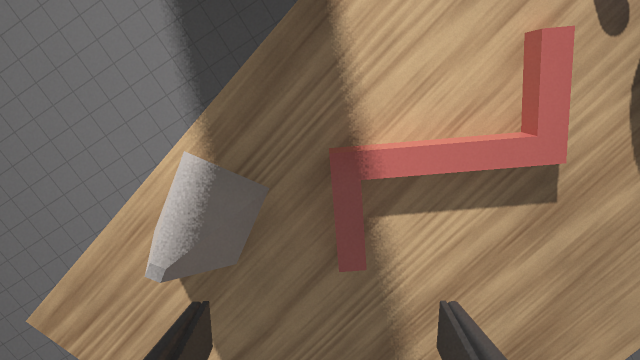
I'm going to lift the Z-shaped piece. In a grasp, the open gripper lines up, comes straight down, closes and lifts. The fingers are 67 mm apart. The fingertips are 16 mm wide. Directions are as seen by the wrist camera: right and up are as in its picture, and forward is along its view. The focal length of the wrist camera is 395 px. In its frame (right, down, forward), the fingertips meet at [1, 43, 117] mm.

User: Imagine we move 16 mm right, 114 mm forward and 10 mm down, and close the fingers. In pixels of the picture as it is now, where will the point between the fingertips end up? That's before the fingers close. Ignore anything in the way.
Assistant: [348, 269]

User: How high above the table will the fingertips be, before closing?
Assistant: 12 mm

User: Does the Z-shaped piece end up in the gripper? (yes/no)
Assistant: yes
